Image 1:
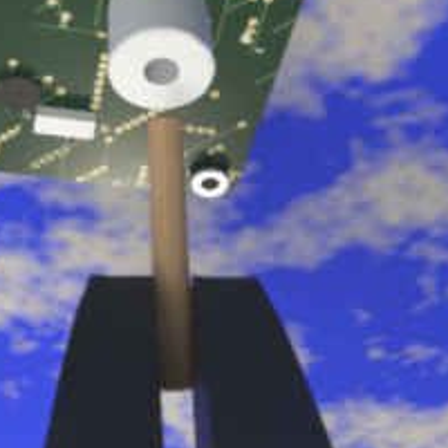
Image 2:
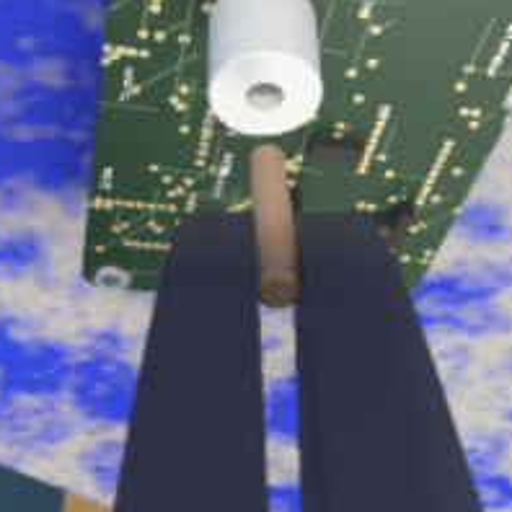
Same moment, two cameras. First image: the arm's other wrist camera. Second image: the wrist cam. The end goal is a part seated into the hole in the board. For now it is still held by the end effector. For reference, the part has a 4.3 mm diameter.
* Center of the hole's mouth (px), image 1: (161, 71)
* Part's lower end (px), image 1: (164, 120)
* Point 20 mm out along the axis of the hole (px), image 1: (167, 183)
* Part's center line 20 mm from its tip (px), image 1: (171, 283)
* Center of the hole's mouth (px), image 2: (265, 96)
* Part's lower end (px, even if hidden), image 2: (267, 159)
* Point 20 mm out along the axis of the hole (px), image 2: (270, 217)
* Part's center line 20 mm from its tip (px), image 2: (273, 237)
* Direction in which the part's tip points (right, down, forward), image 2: [0.01, -0.48, 0.88]
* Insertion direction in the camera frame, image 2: [0.00, -0.78, 0.62]
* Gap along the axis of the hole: 10 mm
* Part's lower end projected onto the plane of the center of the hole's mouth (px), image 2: (264, 100)
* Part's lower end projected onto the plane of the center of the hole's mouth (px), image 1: (161, 67)
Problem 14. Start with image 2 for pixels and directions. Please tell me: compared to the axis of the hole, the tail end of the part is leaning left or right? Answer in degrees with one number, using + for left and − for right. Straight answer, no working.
-0.9
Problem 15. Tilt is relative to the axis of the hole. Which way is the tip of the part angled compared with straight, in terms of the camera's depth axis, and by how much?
Away from the camera, 22.9°
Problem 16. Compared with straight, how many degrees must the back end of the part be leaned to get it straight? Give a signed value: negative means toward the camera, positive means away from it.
+22.9°
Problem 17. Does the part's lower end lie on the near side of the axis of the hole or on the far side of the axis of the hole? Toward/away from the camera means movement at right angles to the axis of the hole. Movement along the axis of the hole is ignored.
Far side
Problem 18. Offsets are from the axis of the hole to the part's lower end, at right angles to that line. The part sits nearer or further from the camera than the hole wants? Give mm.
Further, 1 mm.
